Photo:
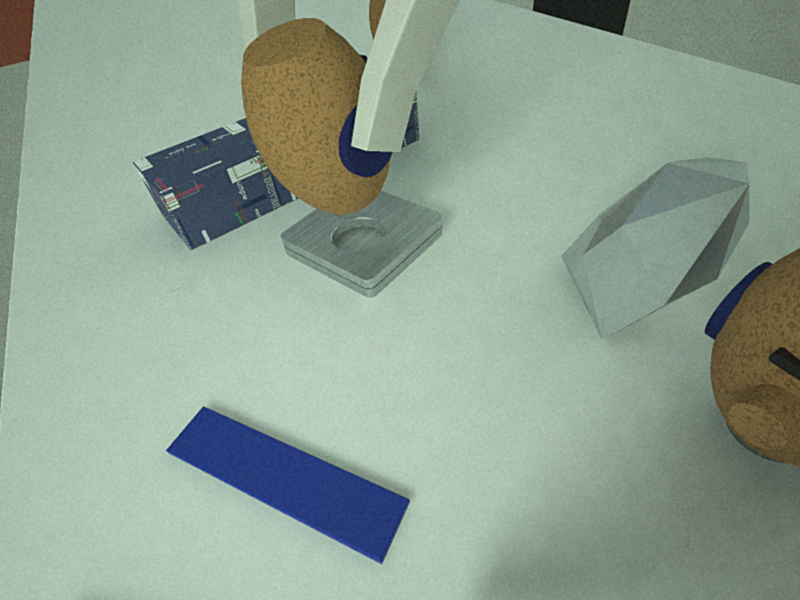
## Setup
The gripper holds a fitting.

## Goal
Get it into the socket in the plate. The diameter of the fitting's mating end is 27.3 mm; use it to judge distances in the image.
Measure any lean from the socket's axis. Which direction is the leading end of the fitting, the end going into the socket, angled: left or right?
right
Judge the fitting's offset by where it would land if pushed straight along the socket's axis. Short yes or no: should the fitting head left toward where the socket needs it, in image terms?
Yes
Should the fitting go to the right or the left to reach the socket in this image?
The left
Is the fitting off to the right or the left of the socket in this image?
The right
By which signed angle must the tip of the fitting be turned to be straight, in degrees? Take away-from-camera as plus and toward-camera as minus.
-6.4°
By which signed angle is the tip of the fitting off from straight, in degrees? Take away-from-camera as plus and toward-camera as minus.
+6.4°
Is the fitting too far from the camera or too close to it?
Too close to the camera, by 2 mm.
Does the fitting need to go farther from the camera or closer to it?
Farther from the camera, by 2 mm.
